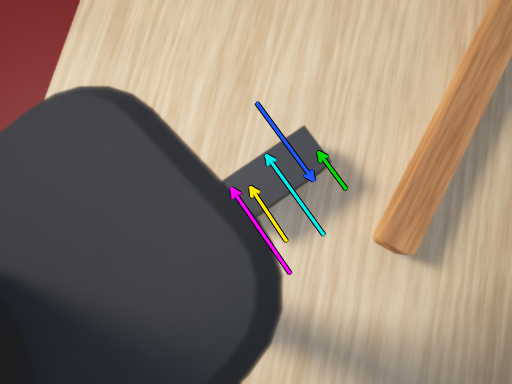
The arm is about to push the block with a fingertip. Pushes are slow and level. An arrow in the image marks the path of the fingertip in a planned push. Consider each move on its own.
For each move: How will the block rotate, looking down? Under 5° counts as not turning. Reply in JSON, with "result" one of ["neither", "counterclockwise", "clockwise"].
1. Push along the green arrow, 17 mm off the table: {"result": "counterclockwise"}
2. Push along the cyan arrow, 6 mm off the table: {"result": "counterclockwise"}
